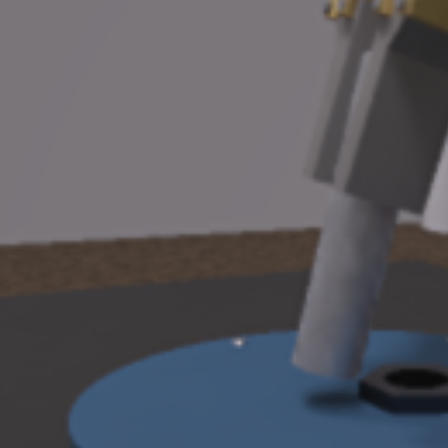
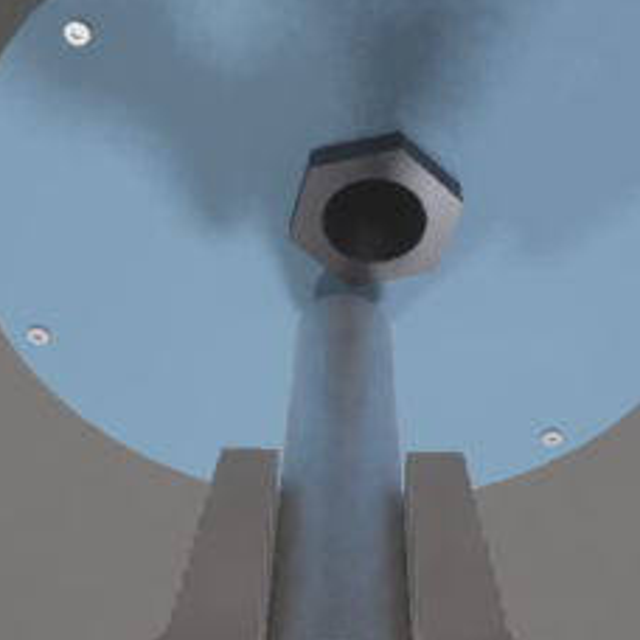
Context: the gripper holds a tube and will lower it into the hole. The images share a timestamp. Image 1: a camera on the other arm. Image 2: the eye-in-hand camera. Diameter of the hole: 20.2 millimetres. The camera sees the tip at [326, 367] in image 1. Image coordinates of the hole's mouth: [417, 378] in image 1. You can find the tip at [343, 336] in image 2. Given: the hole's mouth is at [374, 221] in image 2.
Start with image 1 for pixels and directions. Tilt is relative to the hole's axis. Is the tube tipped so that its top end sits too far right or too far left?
right

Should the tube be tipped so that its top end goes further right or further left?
left

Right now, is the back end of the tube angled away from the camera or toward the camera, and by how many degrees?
Away from the camera, 4 degrees

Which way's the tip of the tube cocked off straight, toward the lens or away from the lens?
Toward

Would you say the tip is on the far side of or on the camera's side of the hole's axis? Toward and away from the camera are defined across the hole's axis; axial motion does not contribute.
Camera's side

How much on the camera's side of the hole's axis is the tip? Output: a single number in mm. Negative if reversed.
4

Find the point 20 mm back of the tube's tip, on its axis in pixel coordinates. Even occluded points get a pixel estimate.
[341, 302]

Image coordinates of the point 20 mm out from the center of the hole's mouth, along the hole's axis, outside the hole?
[419, 314]

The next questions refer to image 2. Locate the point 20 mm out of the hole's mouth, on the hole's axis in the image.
[375, 290]

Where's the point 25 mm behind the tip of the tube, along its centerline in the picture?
[342, 407]

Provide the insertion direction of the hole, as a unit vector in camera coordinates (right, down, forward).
[0.01, -0.60, 0.80]

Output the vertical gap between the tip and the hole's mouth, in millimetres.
4

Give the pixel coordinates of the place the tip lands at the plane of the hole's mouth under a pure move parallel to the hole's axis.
[343, 322]

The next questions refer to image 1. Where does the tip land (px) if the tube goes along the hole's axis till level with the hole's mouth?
[326, 381]
